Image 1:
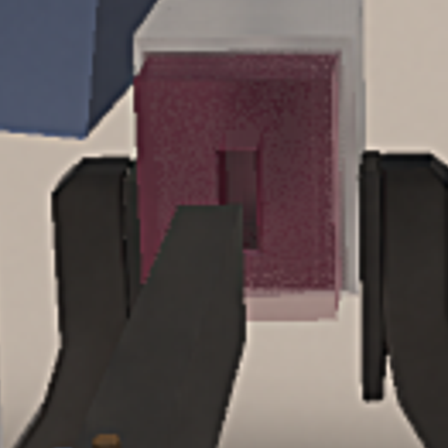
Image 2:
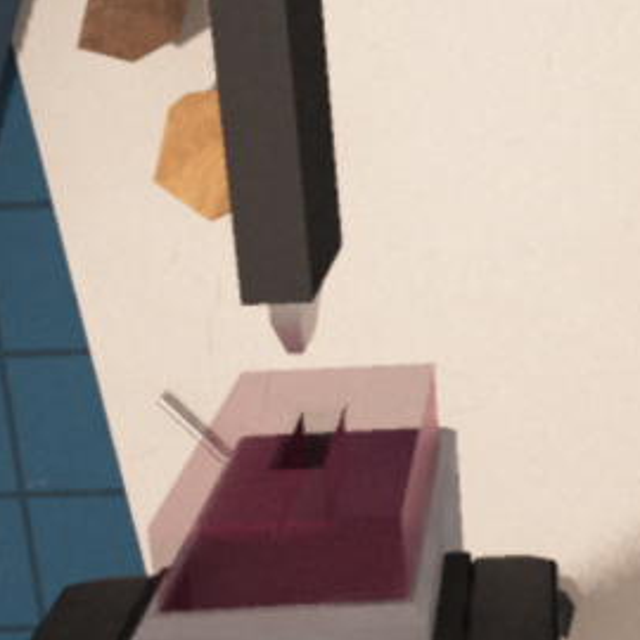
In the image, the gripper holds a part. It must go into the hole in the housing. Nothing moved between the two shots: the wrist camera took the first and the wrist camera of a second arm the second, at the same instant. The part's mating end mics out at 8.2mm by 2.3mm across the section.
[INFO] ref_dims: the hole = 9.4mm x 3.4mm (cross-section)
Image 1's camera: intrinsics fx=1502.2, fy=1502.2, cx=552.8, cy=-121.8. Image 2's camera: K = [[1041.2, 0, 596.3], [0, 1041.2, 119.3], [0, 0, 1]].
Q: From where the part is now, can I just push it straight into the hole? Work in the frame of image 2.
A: Yes. It's lined up and straight, so guide it straight in.
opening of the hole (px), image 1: [236, 203]
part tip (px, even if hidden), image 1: [223, 242]
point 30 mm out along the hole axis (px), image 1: [175, 380]
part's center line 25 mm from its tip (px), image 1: [168, 403]
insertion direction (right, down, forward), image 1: [-0.06, -0.20, 0.98]
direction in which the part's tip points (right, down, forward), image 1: [-0.06, -0.20, 0.98]
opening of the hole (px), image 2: [310, 433]
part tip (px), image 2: [302, 342]
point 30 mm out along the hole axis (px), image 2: [275, 63]
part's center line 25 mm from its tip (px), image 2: [271, 24]
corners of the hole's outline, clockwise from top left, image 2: [302, 405], [343, 403], [320, 465], [274, 467]
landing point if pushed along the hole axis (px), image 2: [310, 433]
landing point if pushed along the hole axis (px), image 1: [236, 203]
